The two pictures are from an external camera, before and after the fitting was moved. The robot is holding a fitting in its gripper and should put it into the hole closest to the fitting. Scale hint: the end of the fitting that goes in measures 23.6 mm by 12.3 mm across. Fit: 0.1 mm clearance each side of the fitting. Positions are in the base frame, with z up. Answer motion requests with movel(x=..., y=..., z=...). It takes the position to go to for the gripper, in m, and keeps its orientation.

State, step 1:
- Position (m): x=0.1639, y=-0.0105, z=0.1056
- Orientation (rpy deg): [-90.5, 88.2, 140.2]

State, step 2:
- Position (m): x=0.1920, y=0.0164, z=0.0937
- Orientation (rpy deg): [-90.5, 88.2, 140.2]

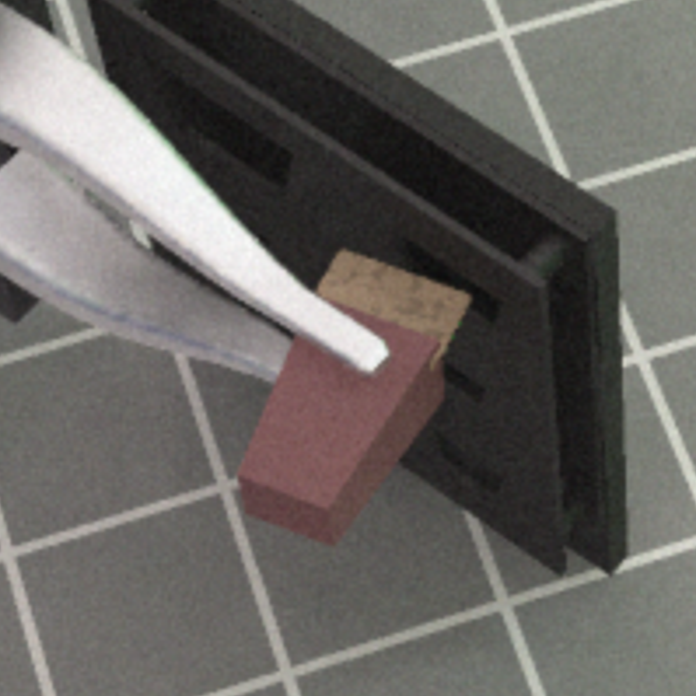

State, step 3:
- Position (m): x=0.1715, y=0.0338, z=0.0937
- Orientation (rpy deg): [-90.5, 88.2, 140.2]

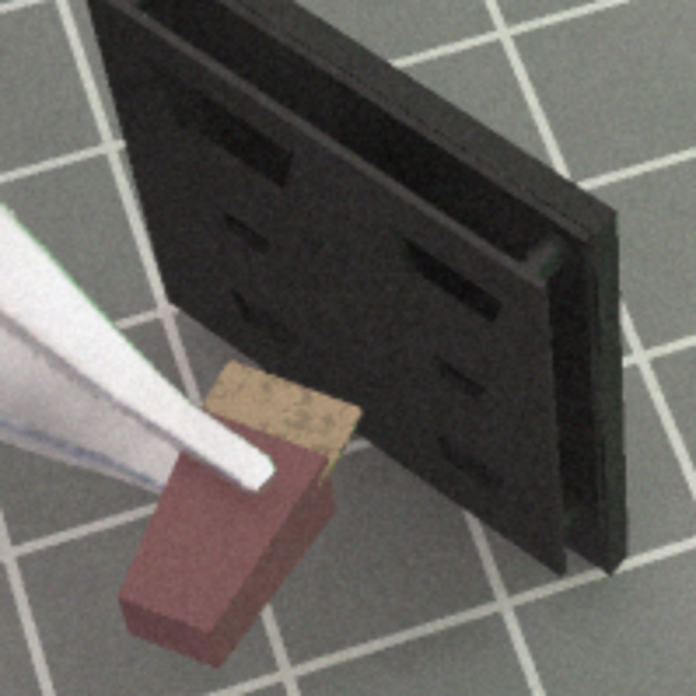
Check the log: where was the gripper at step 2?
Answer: x=0.1920, y=0.0164, z=0.0937

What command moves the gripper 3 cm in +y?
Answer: movel(x=0.1715, y=0.0638, z=0.0937)
